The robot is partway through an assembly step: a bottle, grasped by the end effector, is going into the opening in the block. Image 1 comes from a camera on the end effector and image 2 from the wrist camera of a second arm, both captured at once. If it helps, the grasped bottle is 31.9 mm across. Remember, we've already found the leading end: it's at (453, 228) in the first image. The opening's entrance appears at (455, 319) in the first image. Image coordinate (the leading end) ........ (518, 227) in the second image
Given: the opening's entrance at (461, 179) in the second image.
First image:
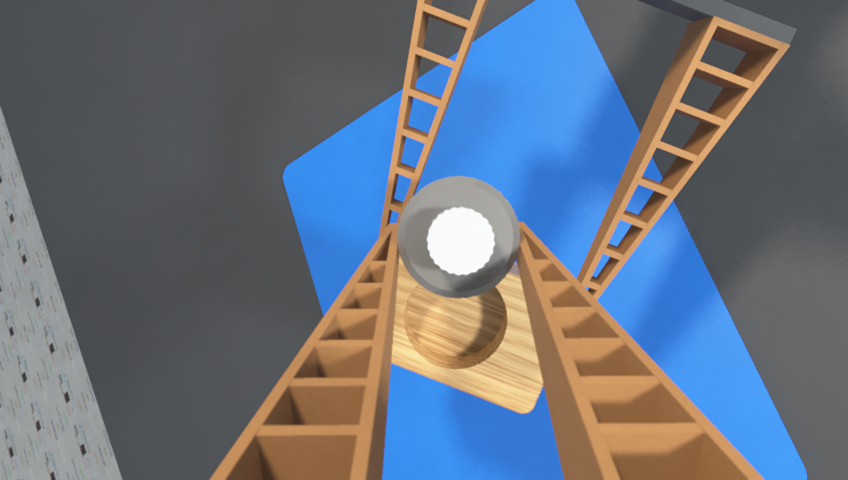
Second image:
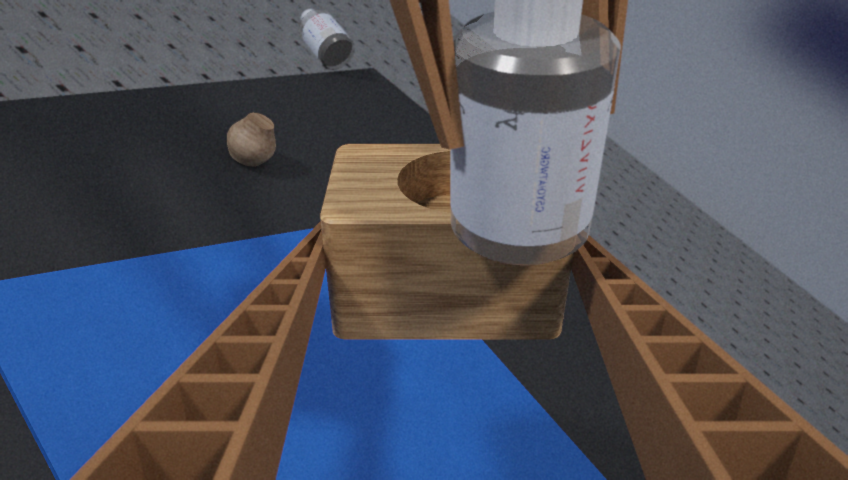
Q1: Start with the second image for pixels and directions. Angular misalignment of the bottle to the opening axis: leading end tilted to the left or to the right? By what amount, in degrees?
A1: Right, 1 degree

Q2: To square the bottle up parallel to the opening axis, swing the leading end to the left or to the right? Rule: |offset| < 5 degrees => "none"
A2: none

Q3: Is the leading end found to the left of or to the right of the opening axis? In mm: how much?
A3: Right, 15.1 mm

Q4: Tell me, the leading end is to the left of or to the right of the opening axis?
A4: Right

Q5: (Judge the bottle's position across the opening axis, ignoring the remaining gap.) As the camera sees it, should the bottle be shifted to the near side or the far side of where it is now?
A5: the far side

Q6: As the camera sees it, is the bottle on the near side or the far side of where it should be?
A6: the near side

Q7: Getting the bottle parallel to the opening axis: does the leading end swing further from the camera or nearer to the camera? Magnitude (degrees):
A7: Nearer, 3 degrees
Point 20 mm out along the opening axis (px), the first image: (455, 334)
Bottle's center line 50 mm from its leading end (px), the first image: (459, 239)
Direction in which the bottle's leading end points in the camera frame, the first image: [0.01, -0.07, 1.00]
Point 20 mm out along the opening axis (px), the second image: (464, 110)
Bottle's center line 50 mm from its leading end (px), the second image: (537, 10)
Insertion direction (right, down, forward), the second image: [0.00, 0.83, 0.56]
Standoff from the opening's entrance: 3.1 mm
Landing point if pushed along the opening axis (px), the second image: (517, 238)
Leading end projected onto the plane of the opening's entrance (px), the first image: (453, 228)

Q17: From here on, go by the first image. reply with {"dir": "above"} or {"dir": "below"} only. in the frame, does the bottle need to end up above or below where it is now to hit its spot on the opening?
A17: {"dir": "below"}
